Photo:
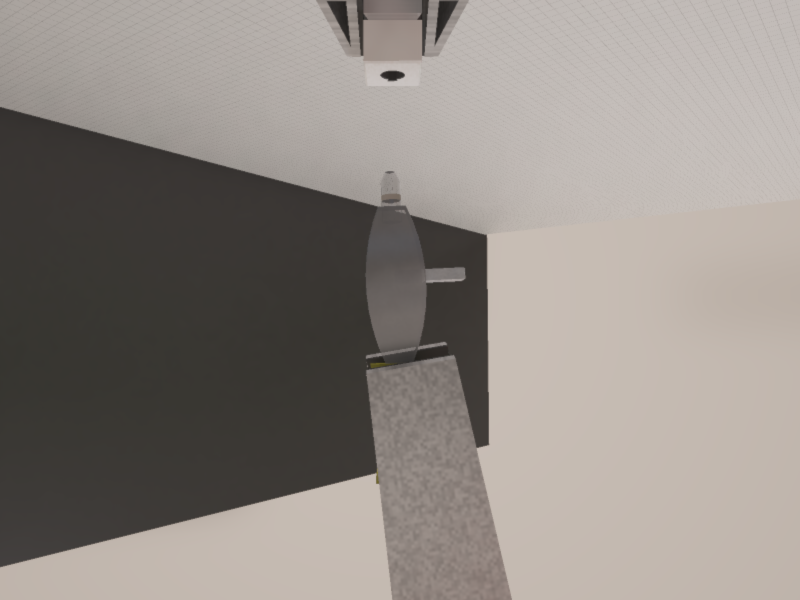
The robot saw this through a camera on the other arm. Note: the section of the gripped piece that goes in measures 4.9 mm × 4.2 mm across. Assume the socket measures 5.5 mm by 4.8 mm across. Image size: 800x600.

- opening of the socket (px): [392, 75]
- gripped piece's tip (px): [389, 172]
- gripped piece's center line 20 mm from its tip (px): [394, 265]
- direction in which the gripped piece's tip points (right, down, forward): [-0.05, -1.00, 0.05]
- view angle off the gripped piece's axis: 77°
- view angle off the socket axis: 69°
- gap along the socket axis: 20 mm
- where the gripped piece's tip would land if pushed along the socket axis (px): [389, 81]
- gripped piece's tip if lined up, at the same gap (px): [392, 168]
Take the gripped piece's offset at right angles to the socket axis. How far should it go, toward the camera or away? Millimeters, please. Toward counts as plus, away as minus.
+3 mm
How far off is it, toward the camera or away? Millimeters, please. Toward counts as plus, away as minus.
-3 mm
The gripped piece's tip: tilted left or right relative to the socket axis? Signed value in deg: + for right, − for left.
-3
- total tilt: 3°
